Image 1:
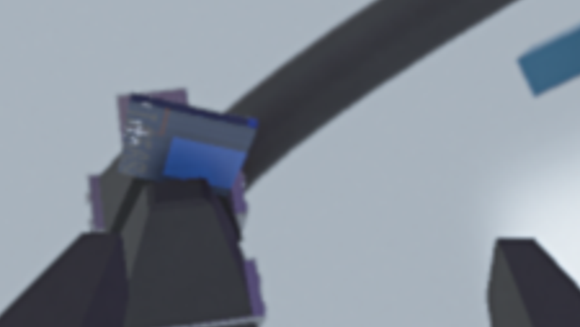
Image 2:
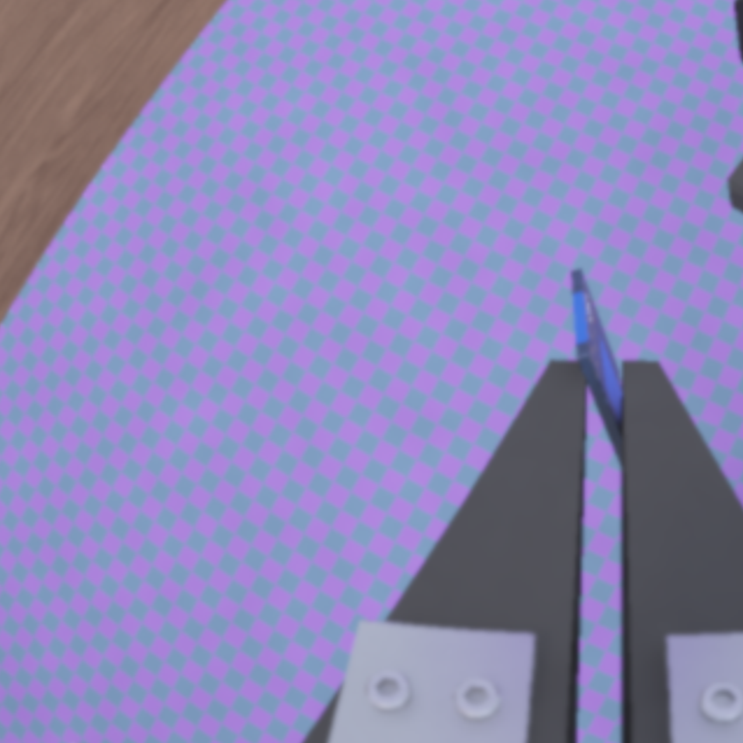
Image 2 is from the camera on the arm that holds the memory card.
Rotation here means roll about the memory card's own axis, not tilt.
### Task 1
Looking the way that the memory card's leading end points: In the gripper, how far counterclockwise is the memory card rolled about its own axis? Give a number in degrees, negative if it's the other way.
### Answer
18

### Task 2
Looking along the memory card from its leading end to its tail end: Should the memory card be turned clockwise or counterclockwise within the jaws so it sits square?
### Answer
Counterclockwise

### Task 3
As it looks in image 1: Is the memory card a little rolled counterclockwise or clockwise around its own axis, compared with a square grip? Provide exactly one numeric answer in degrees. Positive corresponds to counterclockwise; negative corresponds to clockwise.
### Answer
-18
